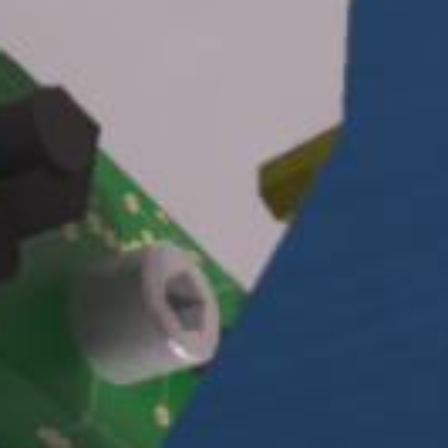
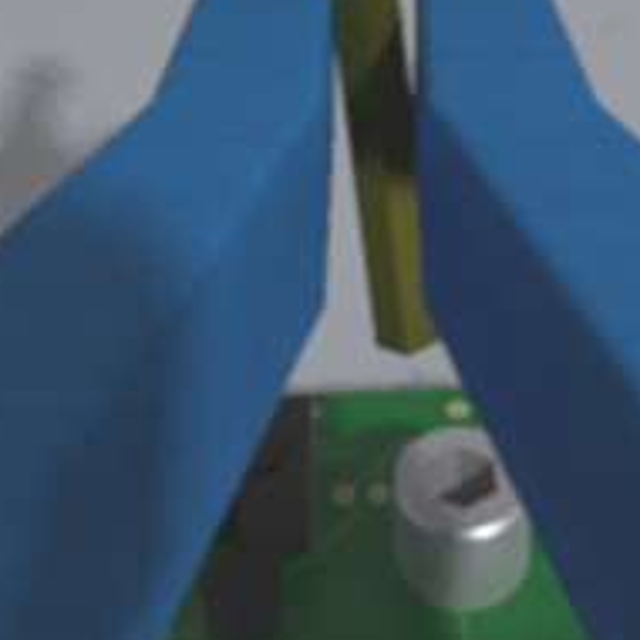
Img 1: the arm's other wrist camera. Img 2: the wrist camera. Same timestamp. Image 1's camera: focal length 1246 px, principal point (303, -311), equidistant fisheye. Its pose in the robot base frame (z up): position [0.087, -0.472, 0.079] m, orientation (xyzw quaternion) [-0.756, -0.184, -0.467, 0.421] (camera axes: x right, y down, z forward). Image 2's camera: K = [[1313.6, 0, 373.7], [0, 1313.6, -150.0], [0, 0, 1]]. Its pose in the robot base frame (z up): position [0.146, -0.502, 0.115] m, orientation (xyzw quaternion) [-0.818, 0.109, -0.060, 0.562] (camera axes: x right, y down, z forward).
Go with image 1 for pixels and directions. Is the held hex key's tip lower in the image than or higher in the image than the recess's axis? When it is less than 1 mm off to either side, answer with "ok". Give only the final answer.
Higher
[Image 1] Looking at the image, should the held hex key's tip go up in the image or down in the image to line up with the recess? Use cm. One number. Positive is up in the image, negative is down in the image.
-0.6
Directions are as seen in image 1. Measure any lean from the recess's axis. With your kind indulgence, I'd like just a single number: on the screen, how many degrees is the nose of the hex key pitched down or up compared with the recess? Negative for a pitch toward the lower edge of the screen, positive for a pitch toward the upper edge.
-6°
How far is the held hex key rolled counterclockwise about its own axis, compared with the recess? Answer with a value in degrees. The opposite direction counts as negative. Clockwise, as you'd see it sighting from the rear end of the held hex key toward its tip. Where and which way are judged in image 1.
-2
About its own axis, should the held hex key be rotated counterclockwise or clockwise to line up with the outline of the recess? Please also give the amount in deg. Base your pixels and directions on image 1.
2° counterclockwise
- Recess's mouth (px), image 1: (185, 300)
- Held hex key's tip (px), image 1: (273, 197)
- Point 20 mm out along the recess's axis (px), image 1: (389, 227)
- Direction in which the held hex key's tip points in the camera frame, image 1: [-0.81, 0.55, 0.19]
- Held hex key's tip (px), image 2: (407, 336)
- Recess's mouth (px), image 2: (461, 476)
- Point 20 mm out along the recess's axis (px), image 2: (461, 285)
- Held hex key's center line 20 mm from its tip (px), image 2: (381, 128)
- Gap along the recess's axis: 1.2 cm
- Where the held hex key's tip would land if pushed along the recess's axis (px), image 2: (409, 440)
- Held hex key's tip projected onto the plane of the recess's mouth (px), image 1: (161, 239)
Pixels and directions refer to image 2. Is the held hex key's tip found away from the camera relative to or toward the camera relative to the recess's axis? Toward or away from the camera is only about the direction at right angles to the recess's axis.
Away
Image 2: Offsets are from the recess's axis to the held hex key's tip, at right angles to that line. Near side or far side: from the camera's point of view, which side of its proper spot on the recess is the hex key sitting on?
Far side
